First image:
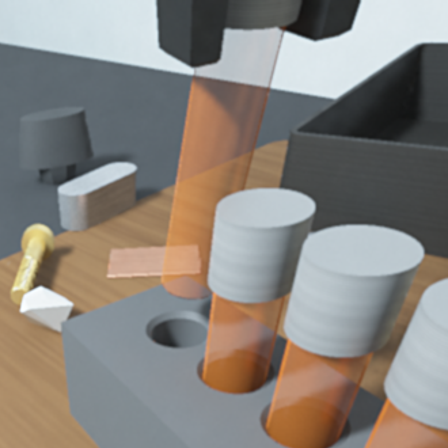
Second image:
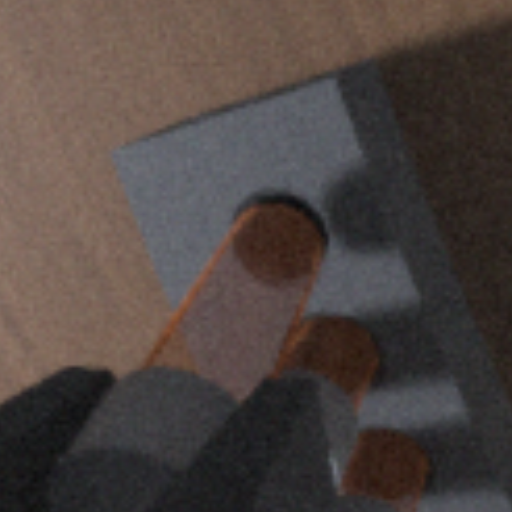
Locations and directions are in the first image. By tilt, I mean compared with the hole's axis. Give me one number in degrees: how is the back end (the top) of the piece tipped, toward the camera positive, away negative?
+4.1°
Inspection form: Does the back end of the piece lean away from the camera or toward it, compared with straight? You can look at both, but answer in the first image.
The back end leans 4.1° toward the camera.
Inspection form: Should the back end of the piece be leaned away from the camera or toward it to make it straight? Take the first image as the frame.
The back end should be leaned 4.1° away from the camera.
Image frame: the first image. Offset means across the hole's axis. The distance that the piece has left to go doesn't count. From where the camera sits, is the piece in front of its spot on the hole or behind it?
behind
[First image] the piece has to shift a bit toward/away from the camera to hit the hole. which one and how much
toward, 3 mm
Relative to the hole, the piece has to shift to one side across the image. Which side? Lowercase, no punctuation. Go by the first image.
left
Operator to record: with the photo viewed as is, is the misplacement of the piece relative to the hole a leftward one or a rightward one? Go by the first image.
Rightward
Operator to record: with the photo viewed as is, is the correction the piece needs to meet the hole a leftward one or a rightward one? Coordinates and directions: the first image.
Leftward
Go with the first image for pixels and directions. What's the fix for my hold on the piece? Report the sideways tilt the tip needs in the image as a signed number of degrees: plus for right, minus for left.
5.7°
